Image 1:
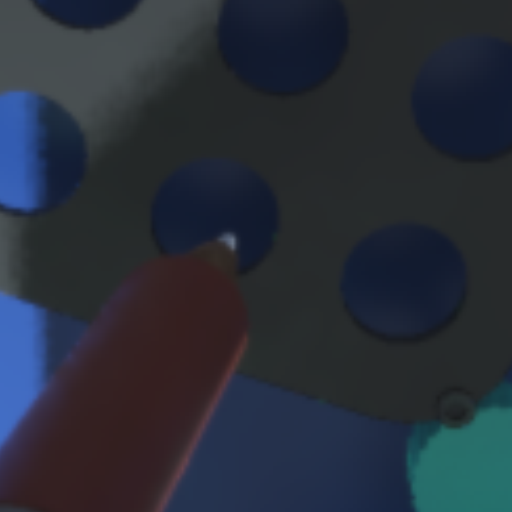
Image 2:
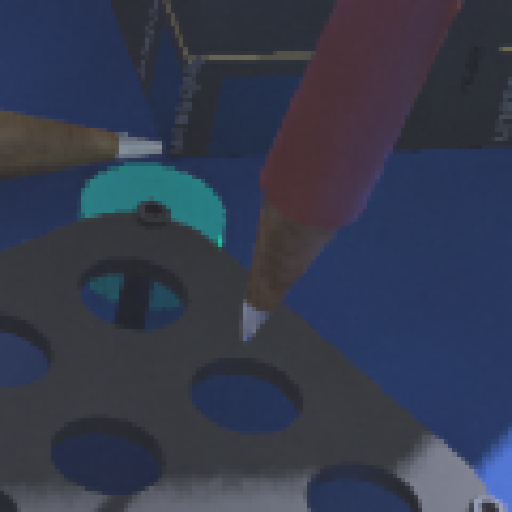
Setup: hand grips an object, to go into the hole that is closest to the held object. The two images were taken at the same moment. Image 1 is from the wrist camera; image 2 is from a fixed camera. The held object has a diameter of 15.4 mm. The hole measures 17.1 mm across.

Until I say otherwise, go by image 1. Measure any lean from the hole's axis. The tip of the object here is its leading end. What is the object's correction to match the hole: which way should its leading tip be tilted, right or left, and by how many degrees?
Left, 9 degrees

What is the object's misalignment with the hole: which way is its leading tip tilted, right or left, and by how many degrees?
Right, 9 degrees

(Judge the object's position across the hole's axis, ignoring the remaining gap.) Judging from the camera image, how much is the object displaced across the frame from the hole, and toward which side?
2 mm toward the right
